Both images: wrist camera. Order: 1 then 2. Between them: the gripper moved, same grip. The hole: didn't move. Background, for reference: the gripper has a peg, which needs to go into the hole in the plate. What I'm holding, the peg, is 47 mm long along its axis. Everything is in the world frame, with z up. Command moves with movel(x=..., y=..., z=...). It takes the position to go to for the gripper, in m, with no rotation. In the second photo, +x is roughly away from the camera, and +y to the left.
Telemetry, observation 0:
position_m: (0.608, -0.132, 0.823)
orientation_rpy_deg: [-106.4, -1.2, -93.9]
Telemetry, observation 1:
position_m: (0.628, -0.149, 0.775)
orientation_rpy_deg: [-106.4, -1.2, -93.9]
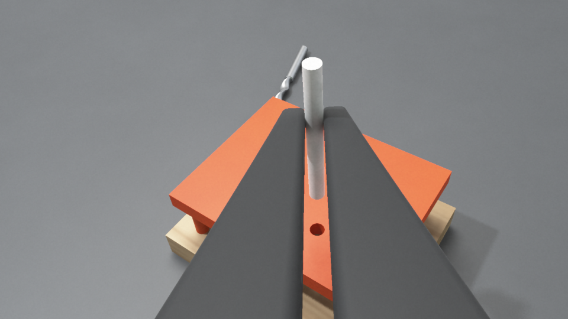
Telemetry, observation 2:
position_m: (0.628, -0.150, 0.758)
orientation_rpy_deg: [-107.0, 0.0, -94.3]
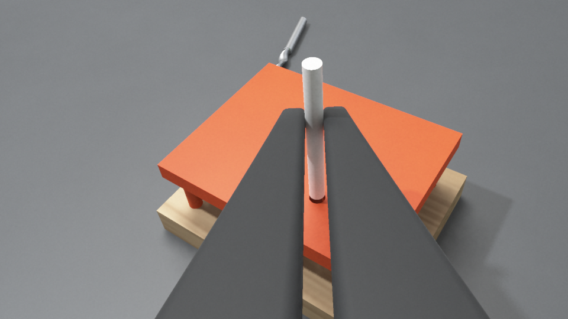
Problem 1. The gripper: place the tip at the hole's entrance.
movel(x=0.628, y=-0.150, z=0.756)

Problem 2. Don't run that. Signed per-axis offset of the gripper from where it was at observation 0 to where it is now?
(0.020, -0.018, -0.065)

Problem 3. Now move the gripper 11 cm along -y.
movel(x=0.628, y=-0.260, z=0.758)
